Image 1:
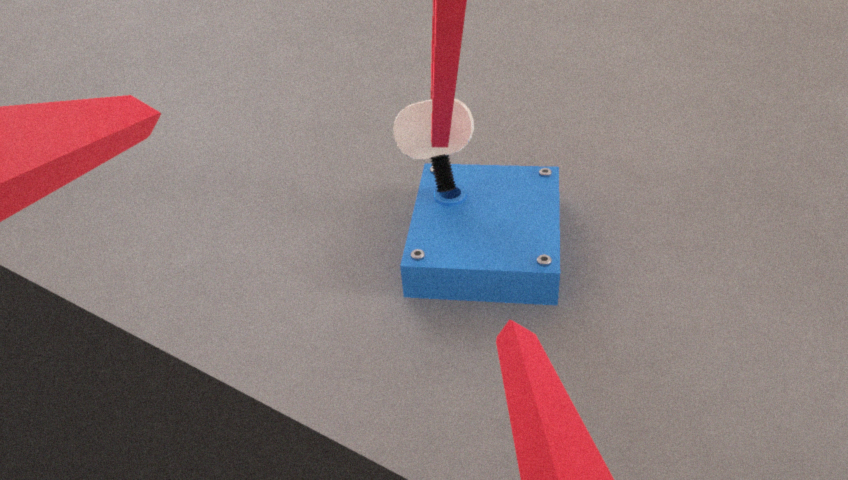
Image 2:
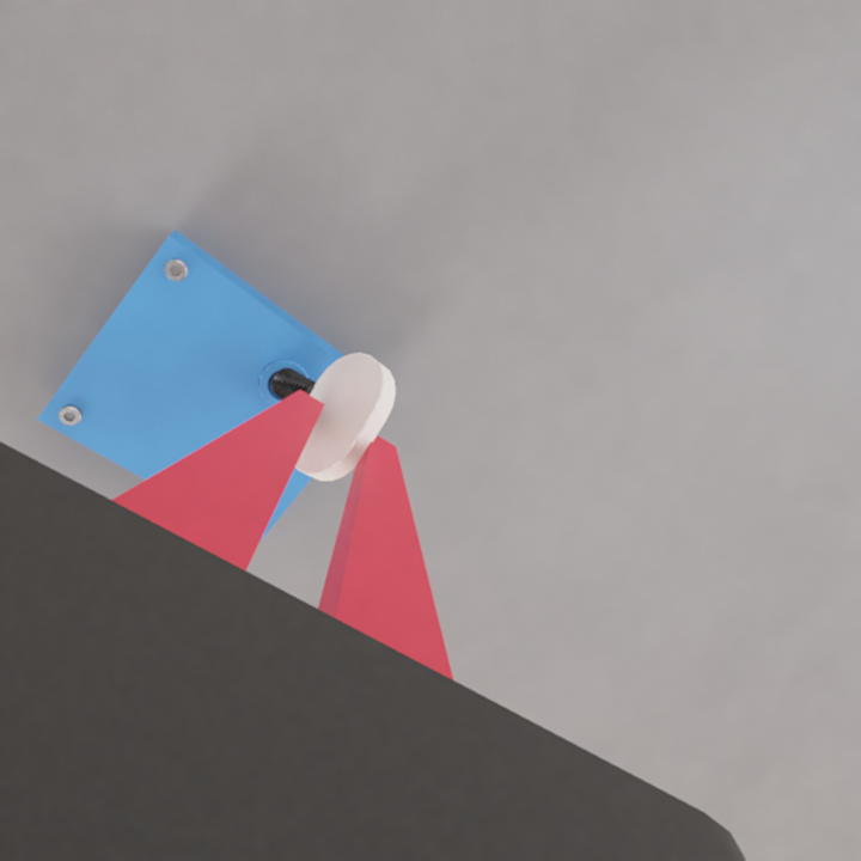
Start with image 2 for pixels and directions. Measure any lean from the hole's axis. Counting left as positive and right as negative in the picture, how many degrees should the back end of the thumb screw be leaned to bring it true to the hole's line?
27°
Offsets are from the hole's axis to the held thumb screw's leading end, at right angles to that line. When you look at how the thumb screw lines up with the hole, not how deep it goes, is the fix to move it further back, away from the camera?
Yes
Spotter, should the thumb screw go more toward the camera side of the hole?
No
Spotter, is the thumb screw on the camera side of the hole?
Yes
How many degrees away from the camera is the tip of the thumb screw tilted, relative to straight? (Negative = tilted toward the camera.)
-10°
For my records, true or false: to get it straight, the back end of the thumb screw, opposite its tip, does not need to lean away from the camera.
True
